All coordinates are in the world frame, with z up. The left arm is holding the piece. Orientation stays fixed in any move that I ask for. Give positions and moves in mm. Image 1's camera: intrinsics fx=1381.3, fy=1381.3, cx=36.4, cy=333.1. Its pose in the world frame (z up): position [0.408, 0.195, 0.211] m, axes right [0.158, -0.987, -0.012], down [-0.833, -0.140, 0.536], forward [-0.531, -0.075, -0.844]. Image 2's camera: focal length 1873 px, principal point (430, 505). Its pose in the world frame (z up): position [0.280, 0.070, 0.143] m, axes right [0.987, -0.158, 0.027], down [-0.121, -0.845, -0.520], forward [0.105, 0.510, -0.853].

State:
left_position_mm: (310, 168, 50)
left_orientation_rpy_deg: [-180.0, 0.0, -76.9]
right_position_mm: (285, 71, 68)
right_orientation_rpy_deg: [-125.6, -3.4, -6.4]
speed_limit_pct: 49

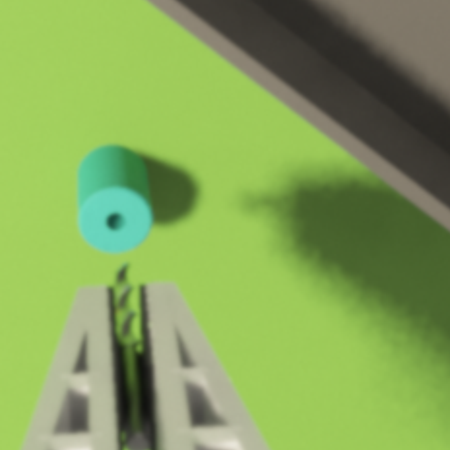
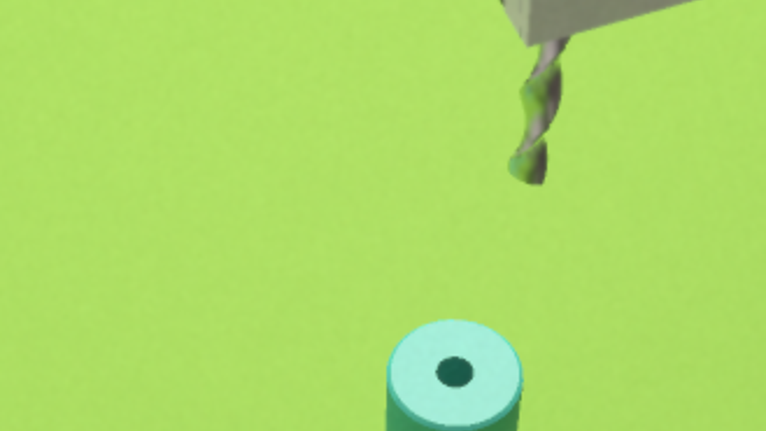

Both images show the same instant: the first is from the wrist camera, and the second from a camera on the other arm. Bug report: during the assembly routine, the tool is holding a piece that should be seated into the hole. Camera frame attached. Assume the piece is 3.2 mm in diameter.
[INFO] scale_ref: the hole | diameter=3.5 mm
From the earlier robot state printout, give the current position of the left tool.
(310, 168, 50)
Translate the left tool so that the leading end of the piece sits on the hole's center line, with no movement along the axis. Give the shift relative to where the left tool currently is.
(-5, -1, 0)
